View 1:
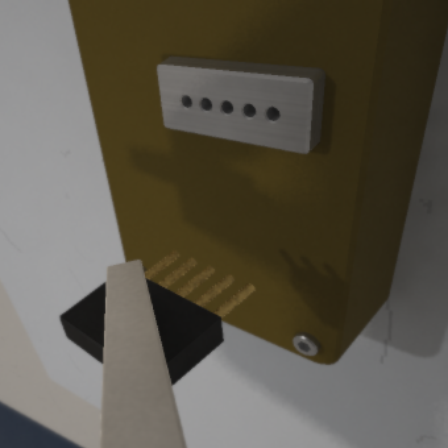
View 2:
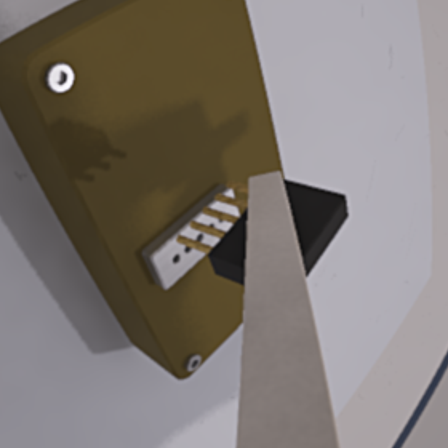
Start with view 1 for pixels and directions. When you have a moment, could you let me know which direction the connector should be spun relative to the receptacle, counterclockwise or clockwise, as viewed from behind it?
Clockwise
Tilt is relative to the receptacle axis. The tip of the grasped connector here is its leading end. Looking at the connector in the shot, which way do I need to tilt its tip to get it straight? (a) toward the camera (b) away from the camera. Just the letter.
b
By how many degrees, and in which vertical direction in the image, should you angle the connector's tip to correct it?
4° up
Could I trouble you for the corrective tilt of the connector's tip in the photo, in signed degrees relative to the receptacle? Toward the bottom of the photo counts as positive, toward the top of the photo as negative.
-4°
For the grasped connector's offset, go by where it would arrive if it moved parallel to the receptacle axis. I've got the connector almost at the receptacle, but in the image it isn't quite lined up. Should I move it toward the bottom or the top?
top
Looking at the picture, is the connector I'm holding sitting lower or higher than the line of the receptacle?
lower
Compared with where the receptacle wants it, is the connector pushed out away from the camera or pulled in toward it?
Pushed out
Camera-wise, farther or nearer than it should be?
Farther
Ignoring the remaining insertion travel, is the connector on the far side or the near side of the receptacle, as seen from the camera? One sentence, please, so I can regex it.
It is on the far side.
